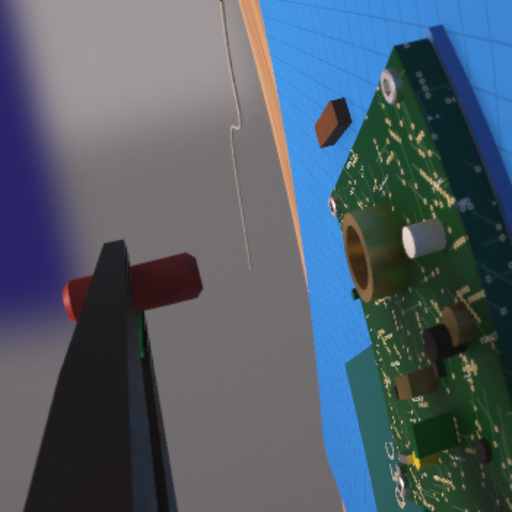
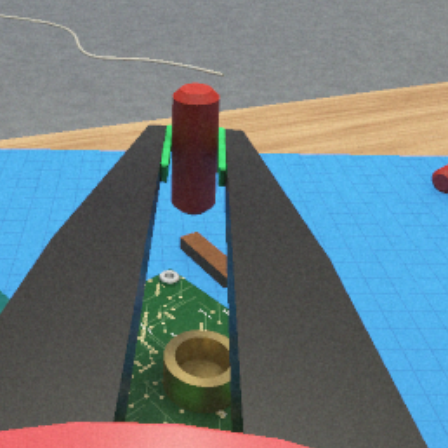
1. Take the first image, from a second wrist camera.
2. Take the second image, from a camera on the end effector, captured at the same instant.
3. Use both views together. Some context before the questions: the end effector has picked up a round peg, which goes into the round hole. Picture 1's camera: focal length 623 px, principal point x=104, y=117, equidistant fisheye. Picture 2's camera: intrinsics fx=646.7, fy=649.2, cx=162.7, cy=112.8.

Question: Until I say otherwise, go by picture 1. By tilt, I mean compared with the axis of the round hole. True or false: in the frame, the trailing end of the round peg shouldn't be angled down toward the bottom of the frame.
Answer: True
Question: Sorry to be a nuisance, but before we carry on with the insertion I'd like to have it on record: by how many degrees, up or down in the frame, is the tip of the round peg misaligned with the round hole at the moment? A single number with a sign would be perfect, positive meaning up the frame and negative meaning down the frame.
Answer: +2°
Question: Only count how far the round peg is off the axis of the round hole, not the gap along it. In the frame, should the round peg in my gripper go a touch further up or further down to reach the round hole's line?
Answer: down
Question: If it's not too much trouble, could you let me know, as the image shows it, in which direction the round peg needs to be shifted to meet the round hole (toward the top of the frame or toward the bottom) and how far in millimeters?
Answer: Toward the bottom of the frame, 5.5 mm
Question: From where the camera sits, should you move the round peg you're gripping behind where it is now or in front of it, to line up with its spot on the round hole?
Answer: In front
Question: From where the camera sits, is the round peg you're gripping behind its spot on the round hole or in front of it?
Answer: Behind
